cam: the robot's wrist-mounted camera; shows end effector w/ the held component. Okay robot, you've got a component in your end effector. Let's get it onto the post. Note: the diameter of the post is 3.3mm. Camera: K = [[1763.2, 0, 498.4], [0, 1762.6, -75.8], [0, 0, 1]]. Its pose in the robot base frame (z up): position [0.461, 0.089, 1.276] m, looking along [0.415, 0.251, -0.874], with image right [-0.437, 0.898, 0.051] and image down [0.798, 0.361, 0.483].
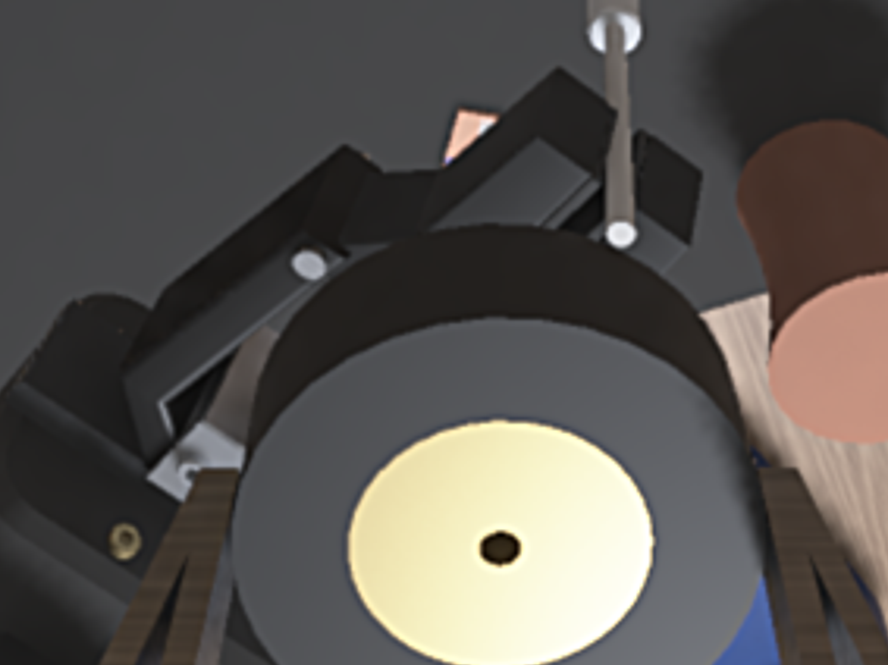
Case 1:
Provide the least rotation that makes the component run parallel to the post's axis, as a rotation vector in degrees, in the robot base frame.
[4, 2, 1]
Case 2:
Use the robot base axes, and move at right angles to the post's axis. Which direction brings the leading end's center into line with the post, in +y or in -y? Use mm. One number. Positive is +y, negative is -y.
16.3
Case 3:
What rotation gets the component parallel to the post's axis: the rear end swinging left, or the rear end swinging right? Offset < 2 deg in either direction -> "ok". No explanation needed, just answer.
Left
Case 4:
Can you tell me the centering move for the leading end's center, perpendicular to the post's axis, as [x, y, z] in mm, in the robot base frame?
[4.9, 16.3, 2.9]
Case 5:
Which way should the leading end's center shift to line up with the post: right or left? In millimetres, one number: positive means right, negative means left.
12.7
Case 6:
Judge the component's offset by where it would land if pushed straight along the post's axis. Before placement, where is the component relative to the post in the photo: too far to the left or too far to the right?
It's too far to the left.
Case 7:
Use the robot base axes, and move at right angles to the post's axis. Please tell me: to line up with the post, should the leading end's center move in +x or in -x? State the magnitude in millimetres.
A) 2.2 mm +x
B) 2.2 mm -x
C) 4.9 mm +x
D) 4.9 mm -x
C
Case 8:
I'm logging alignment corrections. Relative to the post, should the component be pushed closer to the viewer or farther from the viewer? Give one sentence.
It should be pushed farther from the viewer.
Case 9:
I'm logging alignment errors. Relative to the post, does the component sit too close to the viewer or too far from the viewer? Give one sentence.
It sits too close to the viewer.
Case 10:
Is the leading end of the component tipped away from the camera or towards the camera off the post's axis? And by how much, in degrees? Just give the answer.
Away, 0.3 deg
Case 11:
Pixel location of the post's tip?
[621, 234]
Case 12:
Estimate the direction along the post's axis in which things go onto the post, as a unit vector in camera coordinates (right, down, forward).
[0.05, -0.35, 0.93]
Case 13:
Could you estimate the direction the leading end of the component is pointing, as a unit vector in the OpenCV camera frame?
[-0.03, -0.35, 0.94]
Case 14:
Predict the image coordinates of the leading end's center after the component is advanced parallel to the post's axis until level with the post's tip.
[518, 146]
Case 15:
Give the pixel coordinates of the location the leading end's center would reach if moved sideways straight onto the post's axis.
[631, 541]
